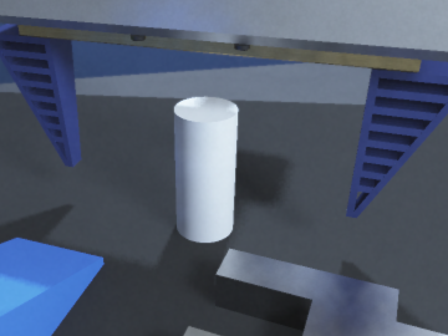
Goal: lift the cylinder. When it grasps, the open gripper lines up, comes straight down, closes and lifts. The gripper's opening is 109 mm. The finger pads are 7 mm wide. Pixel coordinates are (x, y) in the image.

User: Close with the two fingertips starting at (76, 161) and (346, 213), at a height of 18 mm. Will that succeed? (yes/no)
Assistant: yes
